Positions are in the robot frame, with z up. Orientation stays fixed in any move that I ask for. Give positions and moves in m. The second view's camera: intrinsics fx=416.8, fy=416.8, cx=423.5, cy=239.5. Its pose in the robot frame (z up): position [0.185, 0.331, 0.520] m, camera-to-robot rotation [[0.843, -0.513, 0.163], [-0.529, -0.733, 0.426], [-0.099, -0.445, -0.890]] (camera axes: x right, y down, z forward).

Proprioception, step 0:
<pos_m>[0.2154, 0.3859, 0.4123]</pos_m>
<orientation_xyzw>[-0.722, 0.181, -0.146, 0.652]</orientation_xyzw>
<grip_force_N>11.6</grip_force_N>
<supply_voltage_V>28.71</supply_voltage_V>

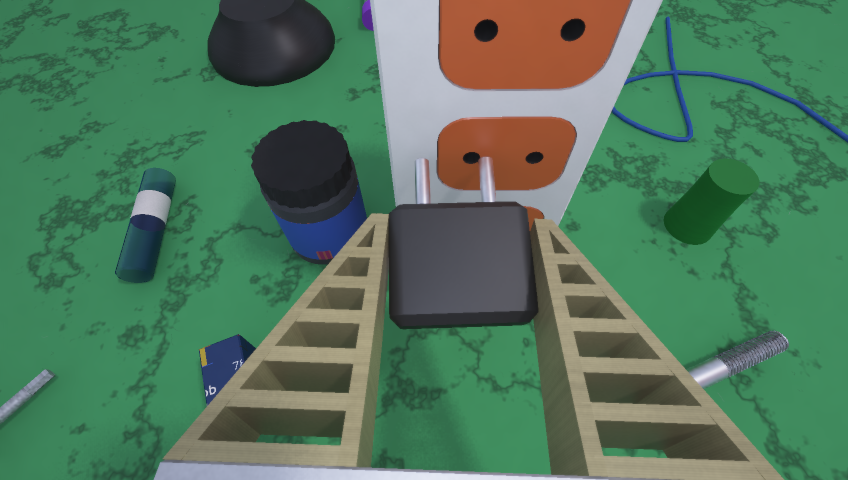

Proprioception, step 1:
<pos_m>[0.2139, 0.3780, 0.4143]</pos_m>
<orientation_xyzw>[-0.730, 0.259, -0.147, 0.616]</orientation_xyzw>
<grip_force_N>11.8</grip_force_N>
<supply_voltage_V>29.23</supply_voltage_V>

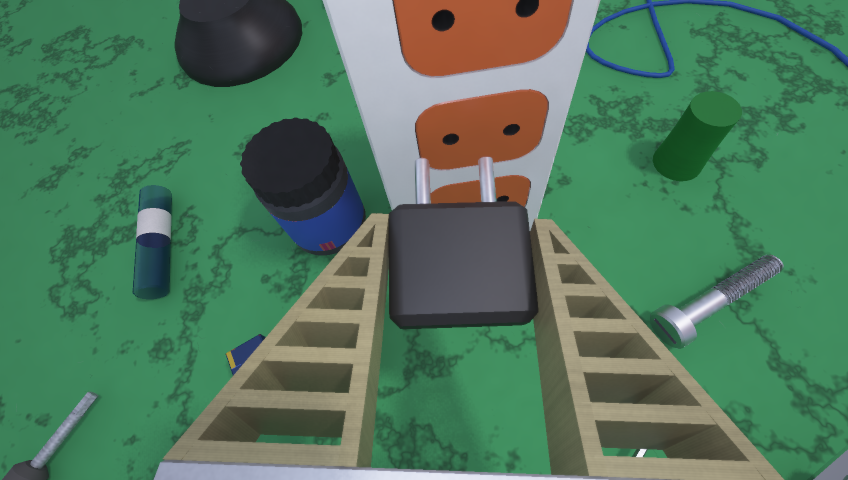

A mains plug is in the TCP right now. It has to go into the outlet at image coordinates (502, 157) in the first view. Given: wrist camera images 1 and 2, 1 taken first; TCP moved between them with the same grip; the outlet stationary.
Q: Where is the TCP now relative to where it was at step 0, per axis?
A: [-0.0015, -0.0079, 0.0020]
